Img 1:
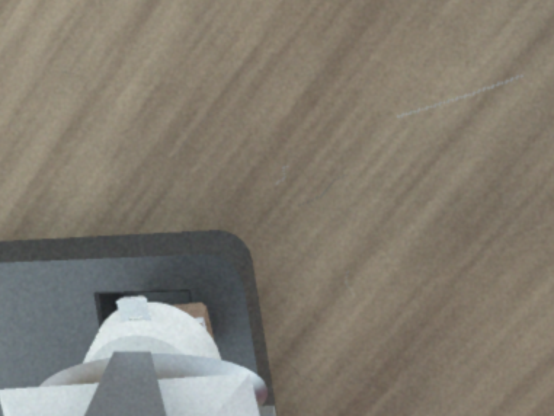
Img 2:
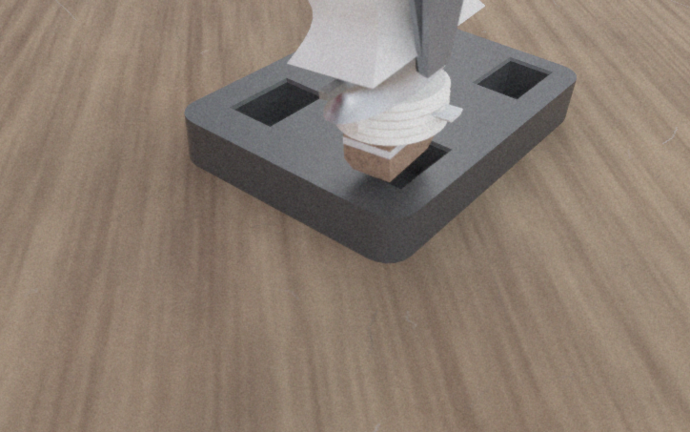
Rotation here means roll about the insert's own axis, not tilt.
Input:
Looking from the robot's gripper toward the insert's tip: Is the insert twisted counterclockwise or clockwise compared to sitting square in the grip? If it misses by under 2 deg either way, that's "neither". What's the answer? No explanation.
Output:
Counterclockwise
